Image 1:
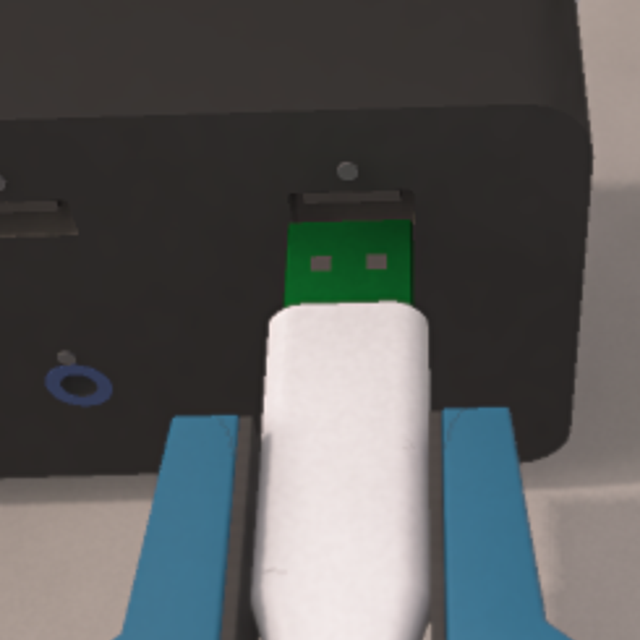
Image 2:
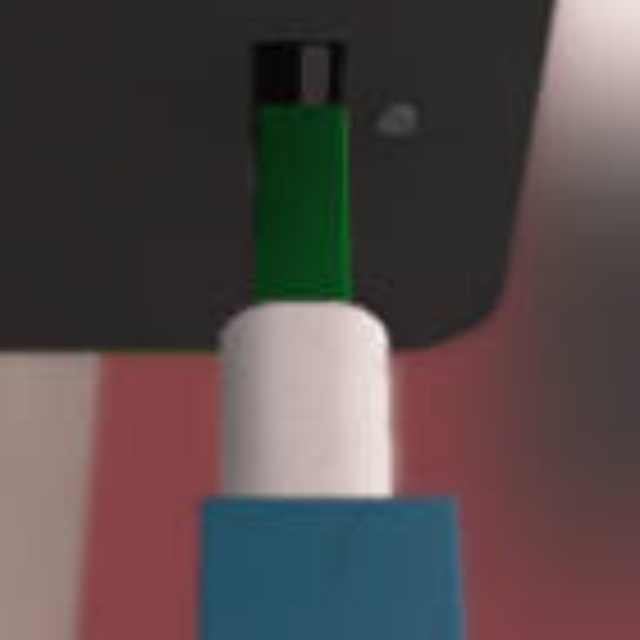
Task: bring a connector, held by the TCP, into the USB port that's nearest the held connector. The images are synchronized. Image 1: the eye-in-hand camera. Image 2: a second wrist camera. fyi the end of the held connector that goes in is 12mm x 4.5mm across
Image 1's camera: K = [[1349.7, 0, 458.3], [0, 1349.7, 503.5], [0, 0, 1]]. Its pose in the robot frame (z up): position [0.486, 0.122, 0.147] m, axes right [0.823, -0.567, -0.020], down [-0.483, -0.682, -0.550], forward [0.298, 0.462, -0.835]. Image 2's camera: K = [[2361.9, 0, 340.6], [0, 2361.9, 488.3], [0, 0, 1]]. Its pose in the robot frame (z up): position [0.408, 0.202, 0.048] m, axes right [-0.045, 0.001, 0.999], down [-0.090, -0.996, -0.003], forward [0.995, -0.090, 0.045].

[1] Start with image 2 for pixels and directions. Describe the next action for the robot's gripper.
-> It's lined up and straight, so push it straight in.
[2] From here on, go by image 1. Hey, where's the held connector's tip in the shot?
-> [351, 235]
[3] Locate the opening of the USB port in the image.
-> [352, 209]
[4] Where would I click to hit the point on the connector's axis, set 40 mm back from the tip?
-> [342, 591]
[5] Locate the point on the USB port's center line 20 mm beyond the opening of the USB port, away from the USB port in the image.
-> [347, 365]
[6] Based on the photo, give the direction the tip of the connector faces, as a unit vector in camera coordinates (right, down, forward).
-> [-0.02, -0.84, 0.55]
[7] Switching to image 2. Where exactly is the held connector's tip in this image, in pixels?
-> [297, 174]
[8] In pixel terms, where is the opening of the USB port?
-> [296, 116]
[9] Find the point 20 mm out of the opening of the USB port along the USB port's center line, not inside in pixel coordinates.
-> [302, 454]
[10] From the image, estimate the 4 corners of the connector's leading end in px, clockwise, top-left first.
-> [254, 102], [346, 102], [337, 240], [252, 240]
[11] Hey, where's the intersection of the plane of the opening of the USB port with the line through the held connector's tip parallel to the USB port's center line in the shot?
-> [296, 116]
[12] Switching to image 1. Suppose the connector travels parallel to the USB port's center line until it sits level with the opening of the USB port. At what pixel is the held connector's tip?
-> [352, 209]
